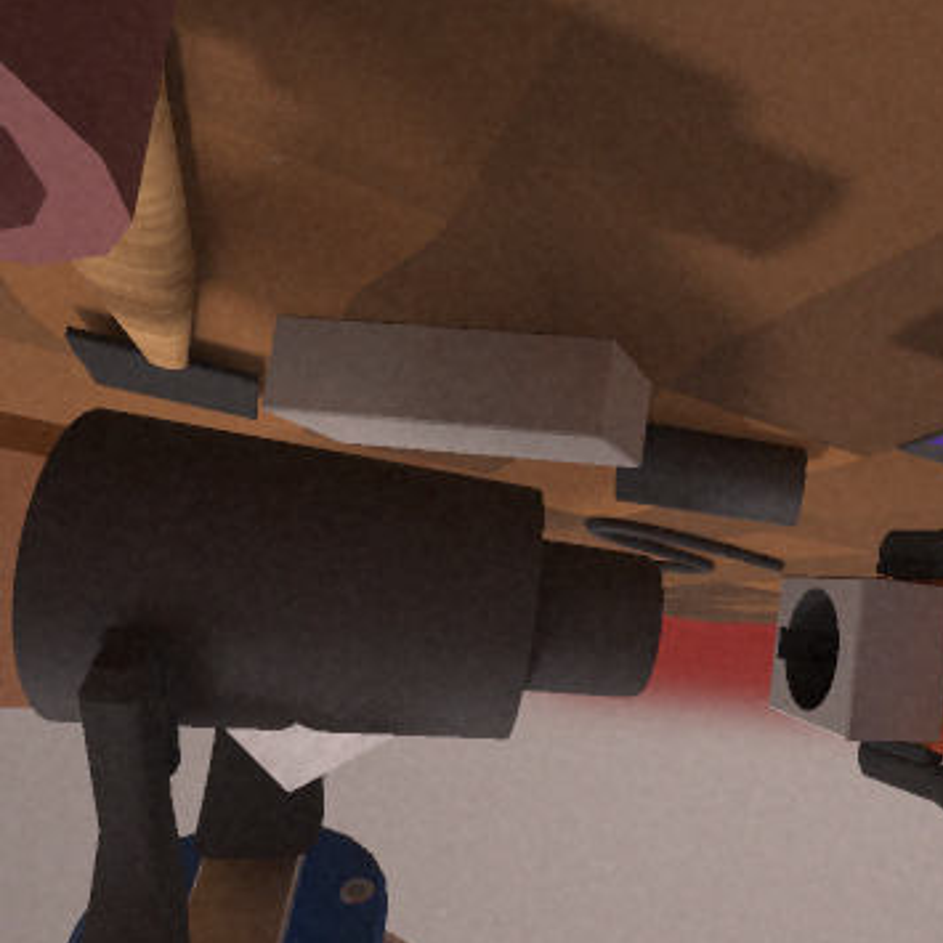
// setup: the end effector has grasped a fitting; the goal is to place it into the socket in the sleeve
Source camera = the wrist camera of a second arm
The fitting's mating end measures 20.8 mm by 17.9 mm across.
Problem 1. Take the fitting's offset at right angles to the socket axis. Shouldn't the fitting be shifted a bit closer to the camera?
No

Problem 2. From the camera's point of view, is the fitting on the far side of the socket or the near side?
The near side

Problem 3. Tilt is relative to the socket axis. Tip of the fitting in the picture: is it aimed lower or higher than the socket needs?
lower

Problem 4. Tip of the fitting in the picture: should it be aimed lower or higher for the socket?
higher

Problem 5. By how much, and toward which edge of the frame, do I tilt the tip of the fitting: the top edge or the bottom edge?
2° toward the top edge

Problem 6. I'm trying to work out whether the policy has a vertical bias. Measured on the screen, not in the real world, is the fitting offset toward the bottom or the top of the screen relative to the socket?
Top
